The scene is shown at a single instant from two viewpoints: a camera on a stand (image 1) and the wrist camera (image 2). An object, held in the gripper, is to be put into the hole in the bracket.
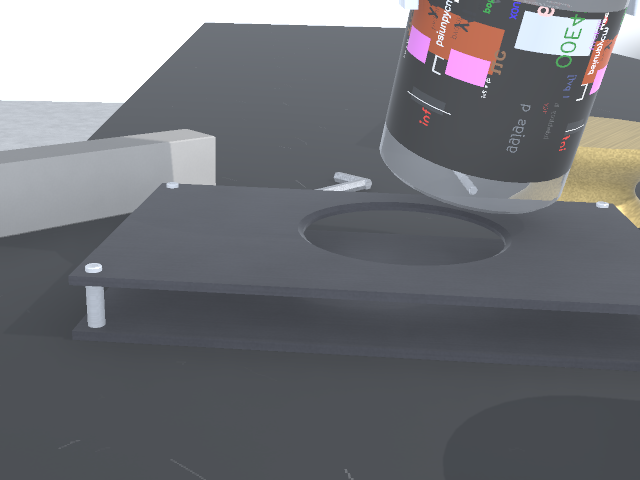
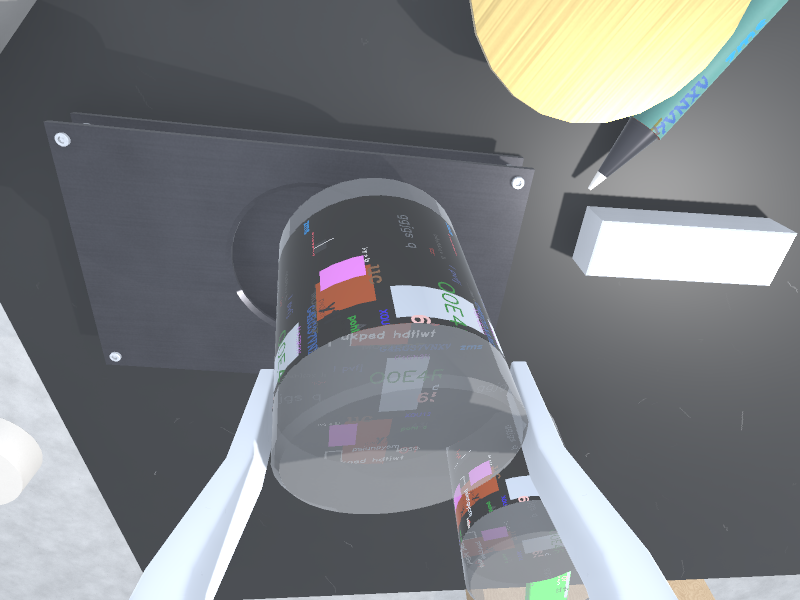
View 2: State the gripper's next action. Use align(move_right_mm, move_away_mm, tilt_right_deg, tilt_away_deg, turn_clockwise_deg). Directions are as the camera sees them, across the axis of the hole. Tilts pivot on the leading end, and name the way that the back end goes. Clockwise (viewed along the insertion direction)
align(-20.4, 19.8, -10, -12, 0)
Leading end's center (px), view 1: (468, 170)
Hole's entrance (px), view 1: (403, 229)
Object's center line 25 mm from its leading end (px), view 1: (487, 104)
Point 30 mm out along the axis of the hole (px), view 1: (409, 143)
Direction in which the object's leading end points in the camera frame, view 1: [-0.16, 0.85, 0.51]
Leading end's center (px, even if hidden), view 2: (368, 253)
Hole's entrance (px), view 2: (313, 267)
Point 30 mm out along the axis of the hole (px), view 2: (303, 303)
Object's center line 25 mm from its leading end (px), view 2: (376, 298)
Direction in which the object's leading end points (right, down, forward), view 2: [-0.15, -0.69, 0.71]
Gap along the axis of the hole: 18.1 mm
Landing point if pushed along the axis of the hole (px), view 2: (369, 234)
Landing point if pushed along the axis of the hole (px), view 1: (464, 219)
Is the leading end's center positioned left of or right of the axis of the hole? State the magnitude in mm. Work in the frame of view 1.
21.0 mm right
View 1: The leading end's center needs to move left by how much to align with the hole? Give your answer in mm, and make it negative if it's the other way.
21.0
